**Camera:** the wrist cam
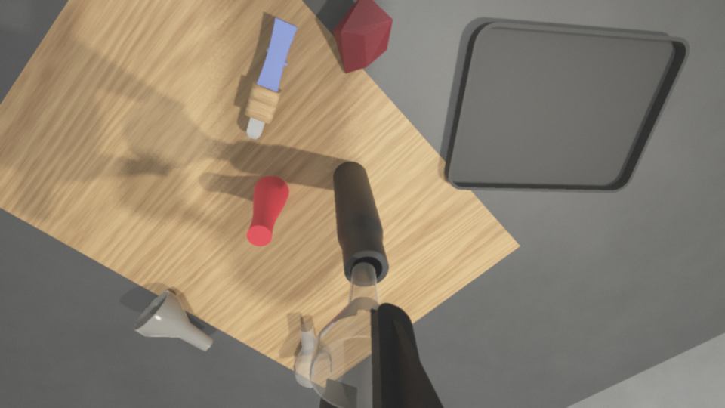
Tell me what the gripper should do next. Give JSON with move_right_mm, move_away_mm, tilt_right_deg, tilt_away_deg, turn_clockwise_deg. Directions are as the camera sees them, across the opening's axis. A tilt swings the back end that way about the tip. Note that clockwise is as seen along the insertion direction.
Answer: {"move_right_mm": 1.6, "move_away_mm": 1.1, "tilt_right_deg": 5, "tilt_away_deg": 4, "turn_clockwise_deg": 0}
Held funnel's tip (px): [363, 272]
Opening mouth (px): [366, 269]
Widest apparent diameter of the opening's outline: 32 px
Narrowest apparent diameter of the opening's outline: 25 px
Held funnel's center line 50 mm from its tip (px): [364, 355]
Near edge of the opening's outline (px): [364, 256]
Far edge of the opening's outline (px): [368, 281]
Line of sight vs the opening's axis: 39°
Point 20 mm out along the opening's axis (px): [371, 297]
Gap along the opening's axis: 2.8 mm
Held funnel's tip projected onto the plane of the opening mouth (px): [363, 268]
